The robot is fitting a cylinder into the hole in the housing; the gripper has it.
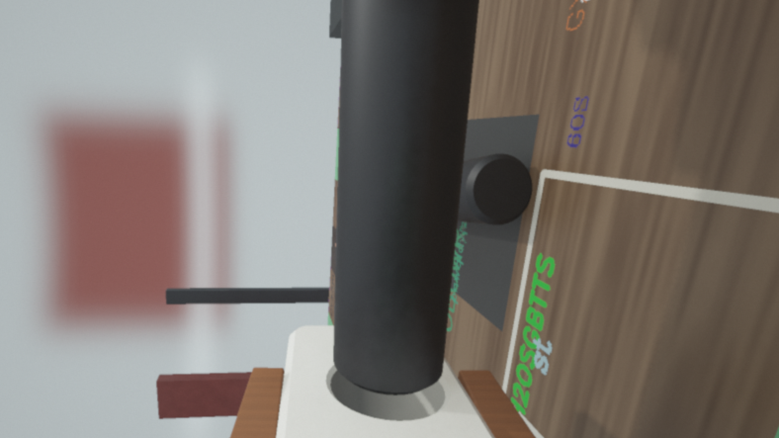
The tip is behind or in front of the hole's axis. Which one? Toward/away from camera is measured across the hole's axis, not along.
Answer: Behind

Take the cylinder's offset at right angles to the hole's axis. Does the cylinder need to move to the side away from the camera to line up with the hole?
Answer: No

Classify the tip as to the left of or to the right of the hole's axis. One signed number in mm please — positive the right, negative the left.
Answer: 0
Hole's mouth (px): [386, 382]
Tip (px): [386, 368]
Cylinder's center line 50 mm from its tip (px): [398, 163]
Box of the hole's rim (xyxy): [330, 354, 445, 417]
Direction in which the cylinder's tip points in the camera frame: [-0.01, 0.97, 0.25]
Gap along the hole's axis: 2 mm
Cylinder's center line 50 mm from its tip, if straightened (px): [398, 163]
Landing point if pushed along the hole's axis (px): [385, 374]
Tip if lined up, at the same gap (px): [387, 375]
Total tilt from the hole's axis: 0.8°
